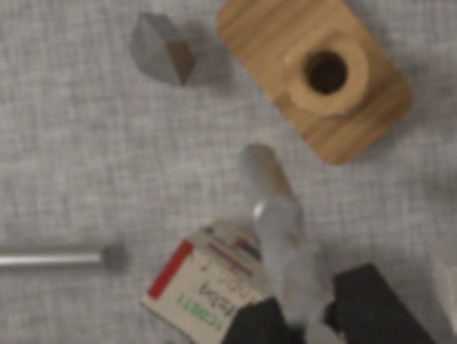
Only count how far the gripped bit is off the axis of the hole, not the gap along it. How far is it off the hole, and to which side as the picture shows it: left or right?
18.4 mm to the left
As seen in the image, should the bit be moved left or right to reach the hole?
Right
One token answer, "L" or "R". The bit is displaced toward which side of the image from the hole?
L
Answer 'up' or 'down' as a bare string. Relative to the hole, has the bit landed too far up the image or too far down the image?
down
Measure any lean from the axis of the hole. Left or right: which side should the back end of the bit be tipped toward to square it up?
Left
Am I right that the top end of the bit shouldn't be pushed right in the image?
Yes
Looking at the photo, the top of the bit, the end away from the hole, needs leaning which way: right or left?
left
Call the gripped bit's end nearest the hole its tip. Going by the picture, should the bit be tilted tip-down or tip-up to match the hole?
tip-down
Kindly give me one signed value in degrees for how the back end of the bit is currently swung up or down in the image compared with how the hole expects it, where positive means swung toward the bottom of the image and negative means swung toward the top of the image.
+11°
